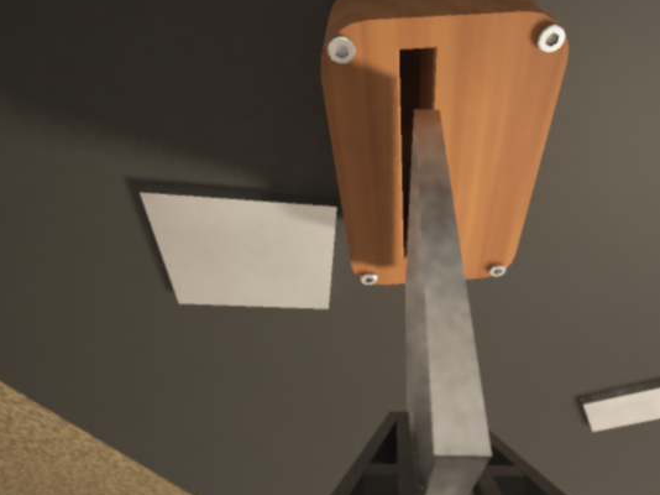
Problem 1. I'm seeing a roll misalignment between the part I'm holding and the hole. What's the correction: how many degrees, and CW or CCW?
2° CCW
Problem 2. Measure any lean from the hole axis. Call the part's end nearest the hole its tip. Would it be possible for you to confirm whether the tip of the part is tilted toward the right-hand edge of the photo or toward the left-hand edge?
It is tilted toward the right-hand edge.
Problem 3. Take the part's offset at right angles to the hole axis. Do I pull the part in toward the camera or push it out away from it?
Pull it in toward the camera, 9.3 mm.
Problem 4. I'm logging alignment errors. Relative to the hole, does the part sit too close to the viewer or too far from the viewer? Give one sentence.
It sits too far from the viewer.
